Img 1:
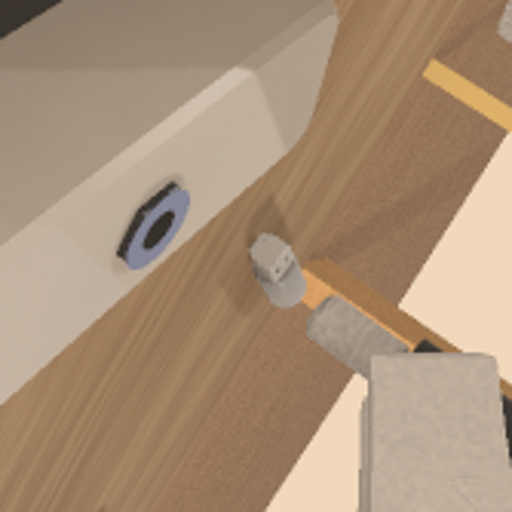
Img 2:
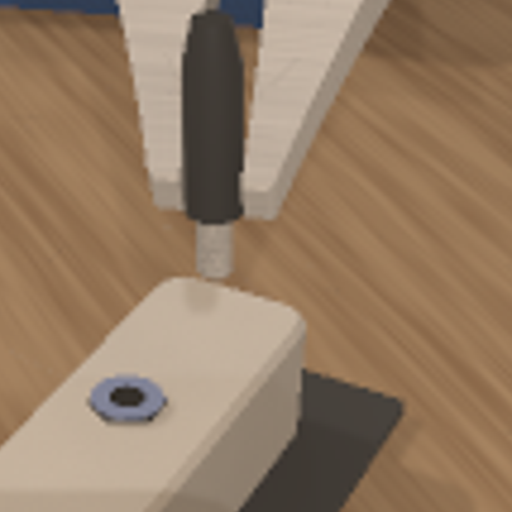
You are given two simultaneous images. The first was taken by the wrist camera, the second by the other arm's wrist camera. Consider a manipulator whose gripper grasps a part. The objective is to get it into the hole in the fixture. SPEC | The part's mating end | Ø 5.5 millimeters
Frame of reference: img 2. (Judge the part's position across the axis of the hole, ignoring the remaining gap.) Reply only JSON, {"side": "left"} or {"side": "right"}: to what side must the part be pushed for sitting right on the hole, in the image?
{"side": "left"}

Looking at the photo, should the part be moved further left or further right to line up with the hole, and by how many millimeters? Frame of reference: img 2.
Further left, 13.1 mm

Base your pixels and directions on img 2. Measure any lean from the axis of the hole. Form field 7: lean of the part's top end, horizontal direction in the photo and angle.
Left, 3°

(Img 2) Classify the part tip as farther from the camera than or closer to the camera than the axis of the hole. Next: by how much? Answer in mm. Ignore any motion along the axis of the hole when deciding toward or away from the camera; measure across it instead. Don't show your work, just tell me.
Closer, 1.1 mm
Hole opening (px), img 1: (158, 230)
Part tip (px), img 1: (316, 311)
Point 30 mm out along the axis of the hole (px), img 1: (355, 372)
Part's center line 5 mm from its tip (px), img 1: (354, 338)
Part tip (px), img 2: (215, 273)
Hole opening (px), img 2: (127, 397)
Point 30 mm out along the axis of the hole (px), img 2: (130, 236)
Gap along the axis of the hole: 24.7 mm
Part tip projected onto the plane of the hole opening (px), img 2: (208, 404)
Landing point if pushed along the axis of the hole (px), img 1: (142, 185)

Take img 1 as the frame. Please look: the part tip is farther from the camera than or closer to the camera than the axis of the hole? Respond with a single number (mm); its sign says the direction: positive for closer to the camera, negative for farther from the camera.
12.7

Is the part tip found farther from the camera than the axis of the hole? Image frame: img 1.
No
